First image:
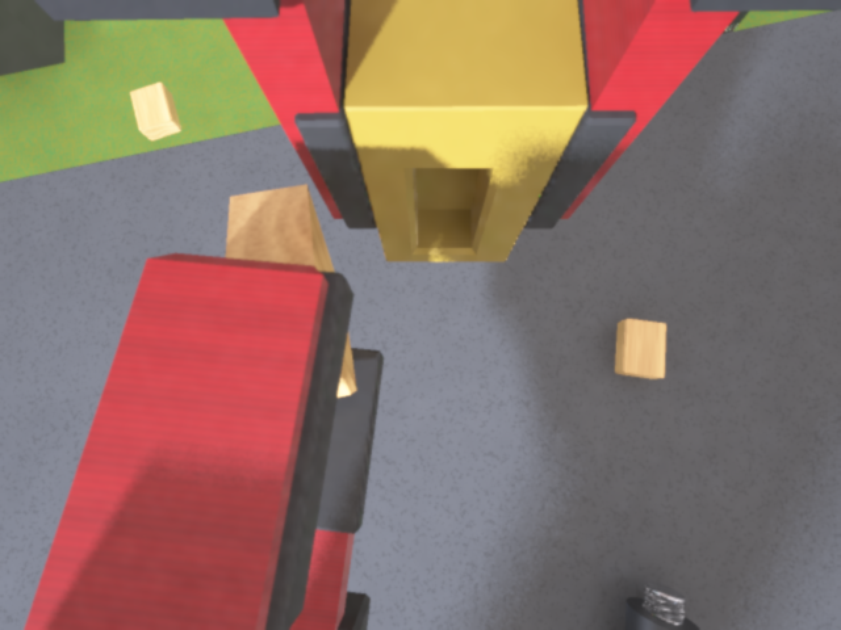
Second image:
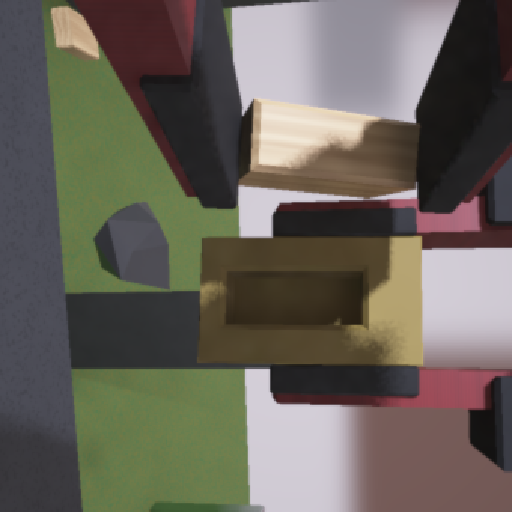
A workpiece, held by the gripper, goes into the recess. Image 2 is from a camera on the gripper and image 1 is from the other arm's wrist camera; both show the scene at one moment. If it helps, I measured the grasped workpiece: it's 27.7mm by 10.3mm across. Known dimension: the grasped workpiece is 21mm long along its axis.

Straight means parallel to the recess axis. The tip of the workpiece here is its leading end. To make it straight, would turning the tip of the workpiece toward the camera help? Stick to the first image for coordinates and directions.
Yes

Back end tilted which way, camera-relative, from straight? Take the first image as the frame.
Toward the camera.

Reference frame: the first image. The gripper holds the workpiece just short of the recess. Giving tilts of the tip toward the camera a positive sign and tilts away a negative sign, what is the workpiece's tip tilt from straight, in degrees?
-23°

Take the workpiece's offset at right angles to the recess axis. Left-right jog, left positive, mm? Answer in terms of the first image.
-25.1 mm

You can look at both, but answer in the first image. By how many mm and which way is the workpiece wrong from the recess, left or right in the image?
25.1 mm left

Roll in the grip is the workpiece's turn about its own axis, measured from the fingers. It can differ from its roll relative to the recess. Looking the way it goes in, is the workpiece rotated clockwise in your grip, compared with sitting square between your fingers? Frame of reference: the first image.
Yes

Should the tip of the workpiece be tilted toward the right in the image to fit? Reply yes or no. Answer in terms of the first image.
yes

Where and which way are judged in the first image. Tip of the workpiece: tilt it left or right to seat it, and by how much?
Right by 10°

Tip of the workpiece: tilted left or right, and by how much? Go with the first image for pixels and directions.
Left by 10°
